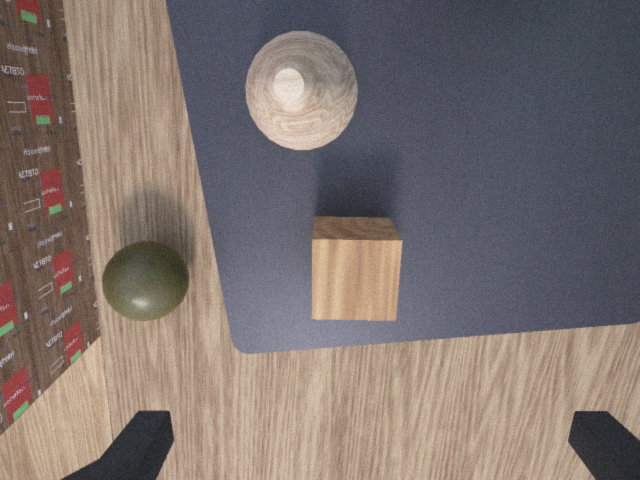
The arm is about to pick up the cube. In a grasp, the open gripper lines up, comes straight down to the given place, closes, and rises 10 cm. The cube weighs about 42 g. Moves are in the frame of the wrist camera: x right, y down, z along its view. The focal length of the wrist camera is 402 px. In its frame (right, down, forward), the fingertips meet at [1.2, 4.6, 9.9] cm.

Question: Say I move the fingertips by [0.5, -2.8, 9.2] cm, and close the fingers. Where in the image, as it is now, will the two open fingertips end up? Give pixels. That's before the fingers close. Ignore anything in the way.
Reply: [253, 278] and [459, 277]

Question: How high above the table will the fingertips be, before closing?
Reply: 4.1 cm

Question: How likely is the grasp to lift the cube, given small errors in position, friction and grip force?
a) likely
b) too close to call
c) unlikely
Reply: b
